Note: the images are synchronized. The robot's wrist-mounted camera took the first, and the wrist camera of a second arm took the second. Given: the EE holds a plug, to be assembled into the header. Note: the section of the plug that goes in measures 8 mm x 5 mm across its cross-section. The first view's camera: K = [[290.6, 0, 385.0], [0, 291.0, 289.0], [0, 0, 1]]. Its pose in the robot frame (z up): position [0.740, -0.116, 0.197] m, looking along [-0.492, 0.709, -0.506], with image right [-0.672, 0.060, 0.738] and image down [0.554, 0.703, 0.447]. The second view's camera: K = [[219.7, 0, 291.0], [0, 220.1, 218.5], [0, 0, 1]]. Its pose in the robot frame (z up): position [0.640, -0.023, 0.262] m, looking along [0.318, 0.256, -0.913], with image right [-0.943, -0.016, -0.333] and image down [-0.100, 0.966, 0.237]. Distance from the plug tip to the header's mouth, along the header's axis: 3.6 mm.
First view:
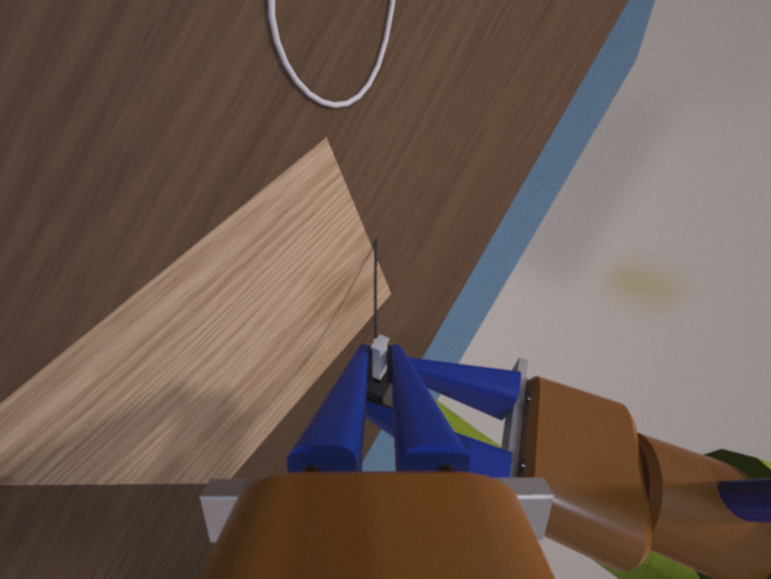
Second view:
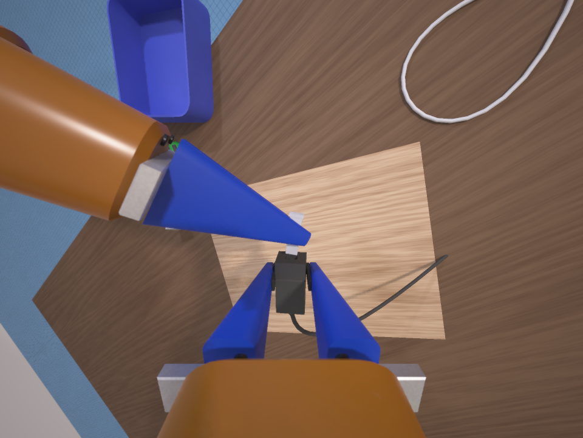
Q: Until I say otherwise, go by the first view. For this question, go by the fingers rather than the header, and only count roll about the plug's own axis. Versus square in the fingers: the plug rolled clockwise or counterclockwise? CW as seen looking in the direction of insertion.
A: Clockwise
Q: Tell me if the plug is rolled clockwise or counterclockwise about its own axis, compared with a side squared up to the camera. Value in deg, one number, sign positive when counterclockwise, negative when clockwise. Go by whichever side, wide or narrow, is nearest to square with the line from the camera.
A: -30
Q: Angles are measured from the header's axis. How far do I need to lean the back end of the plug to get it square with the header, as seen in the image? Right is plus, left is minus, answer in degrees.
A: -3°
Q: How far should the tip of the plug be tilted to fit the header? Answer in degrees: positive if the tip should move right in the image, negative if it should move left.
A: +3°
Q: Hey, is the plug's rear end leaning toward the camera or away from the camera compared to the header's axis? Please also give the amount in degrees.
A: 7 deg away
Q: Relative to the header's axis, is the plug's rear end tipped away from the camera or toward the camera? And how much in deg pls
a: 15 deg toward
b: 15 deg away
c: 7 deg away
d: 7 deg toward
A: c
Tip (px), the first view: [379, 373]
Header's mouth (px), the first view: [378, 375]
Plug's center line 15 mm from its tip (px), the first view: [379, 357]
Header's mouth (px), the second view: [291, 257]
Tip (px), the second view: [291, 253]
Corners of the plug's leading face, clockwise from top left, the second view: [286, 250], [297, 252], [297, 255], [285, 253]
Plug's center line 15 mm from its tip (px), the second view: [294, 232]
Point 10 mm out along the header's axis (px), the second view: [291, 243]
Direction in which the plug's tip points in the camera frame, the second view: [-0.12, 0.95, 0.29]
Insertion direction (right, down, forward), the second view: [0.00, 0.95, 0.31]
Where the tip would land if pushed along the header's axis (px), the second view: [291, 257]
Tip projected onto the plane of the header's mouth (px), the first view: [379, 376]
